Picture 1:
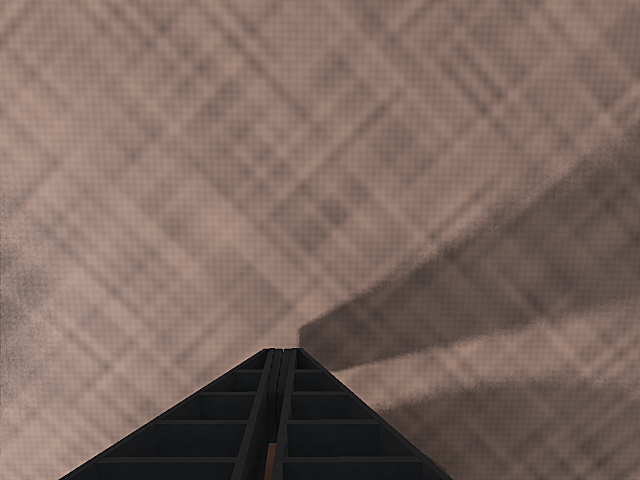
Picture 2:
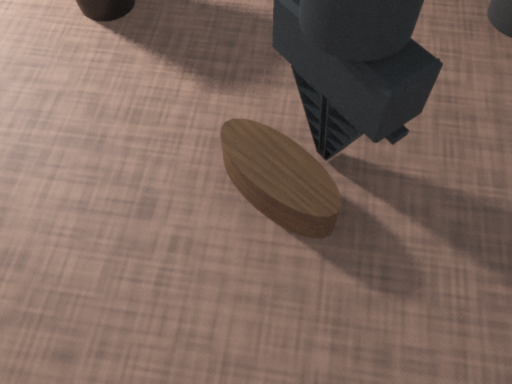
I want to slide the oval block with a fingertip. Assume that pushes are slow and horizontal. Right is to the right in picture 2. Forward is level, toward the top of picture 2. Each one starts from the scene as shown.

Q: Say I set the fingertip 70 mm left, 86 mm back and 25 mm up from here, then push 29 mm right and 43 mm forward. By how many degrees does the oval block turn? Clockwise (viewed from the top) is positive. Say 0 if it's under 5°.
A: -6

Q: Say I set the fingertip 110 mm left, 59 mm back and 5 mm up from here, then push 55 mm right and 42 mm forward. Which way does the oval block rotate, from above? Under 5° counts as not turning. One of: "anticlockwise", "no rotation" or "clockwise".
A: clockwise

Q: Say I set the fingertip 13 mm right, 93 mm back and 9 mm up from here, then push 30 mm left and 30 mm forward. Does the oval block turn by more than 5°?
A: No.

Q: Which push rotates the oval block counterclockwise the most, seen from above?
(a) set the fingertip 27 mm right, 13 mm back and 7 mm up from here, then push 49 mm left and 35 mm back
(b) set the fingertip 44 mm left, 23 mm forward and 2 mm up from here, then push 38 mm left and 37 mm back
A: (b)

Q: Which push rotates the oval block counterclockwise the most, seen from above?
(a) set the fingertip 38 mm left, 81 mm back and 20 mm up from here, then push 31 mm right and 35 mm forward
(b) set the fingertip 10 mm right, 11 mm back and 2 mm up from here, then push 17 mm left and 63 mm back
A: (a)
